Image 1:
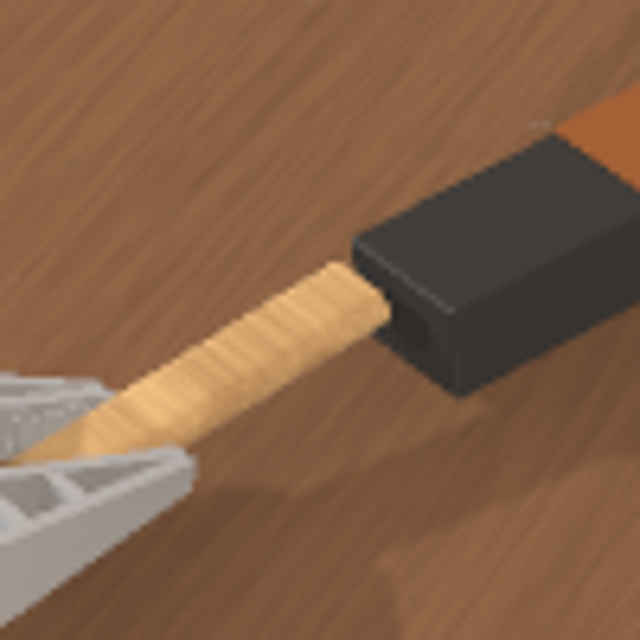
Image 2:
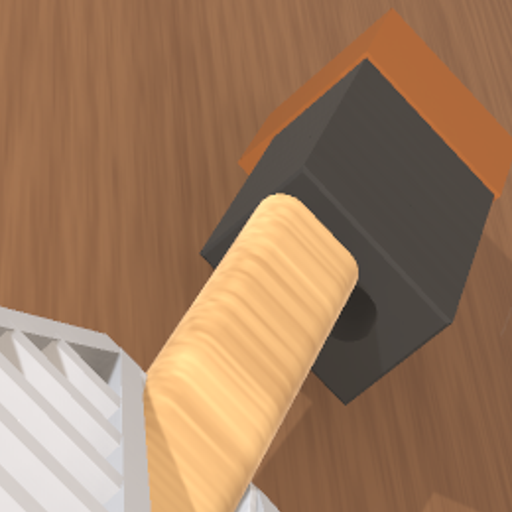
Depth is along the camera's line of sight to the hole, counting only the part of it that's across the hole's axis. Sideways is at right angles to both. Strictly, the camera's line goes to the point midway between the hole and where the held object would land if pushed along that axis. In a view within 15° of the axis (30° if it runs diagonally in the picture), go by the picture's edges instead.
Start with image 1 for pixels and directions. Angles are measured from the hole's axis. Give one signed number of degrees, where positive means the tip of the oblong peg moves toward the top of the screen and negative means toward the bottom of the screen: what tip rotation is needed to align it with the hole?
-4
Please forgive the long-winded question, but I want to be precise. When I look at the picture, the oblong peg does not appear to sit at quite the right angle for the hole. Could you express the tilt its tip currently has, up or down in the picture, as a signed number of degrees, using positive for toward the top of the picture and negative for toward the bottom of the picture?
+4°
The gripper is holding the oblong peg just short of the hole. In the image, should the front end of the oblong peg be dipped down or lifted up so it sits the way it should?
down
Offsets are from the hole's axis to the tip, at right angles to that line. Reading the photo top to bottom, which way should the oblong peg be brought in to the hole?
Toward the bottom
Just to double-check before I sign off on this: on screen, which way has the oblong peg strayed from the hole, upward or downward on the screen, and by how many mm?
Upward, 5.6 mm
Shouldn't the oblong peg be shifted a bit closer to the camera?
Yes
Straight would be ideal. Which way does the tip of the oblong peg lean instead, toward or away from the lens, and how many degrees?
Toward the lens, 3°
